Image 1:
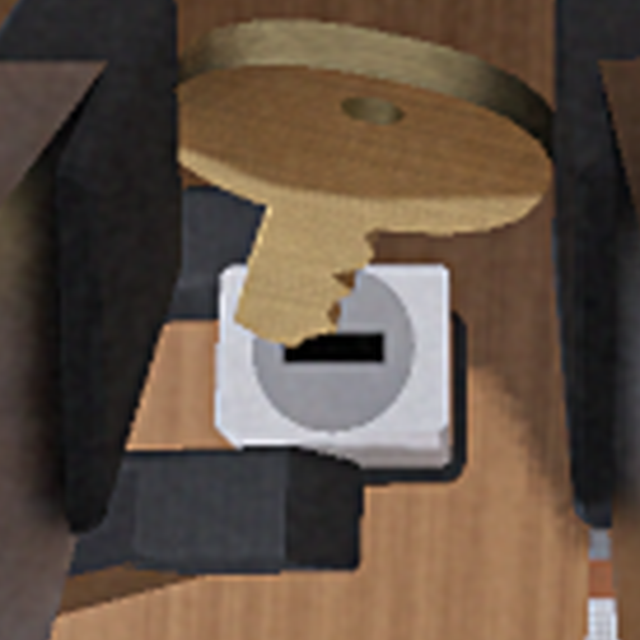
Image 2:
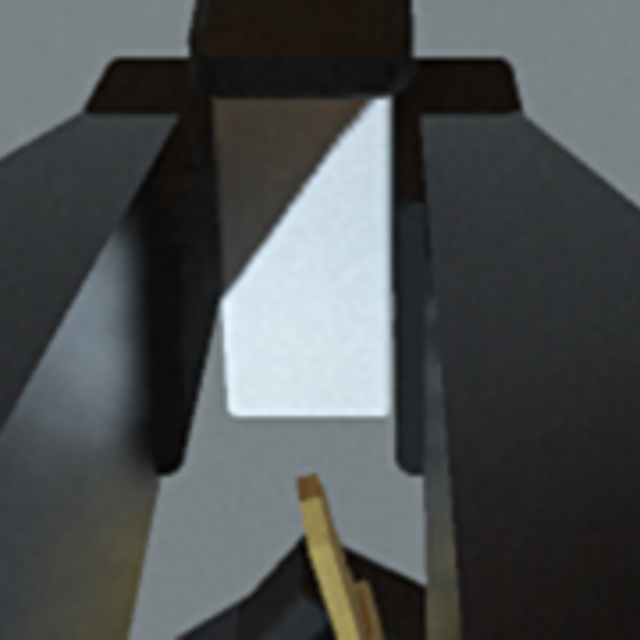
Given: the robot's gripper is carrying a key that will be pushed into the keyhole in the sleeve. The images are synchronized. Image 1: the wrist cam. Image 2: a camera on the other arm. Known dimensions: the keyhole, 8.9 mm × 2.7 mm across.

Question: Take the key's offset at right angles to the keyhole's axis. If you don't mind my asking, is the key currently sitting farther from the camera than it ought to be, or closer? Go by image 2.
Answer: closer

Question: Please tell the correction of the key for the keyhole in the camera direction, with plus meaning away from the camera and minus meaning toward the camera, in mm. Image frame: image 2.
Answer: +3.2 mm

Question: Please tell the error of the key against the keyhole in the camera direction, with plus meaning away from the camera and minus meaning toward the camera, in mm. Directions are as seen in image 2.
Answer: -3.2 mm

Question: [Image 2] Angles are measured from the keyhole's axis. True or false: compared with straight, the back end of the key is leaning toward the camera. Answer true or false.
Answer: false

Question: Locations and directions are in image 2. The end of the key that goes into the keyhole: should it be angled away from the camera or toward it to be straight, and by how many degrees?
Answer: Away from the camera, 10°

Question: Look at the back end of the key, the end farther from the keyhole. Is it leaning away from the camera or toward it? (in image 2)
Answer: Away

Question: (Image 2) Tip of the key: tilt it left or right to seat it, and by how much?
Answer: Right by 9°

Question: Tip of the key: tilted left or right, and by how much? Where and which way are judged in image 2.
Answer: Left by 9°

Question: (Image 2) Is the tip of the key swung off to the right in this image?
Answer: No.

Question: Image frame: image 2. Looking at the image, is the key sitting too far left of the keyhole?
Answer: Yes
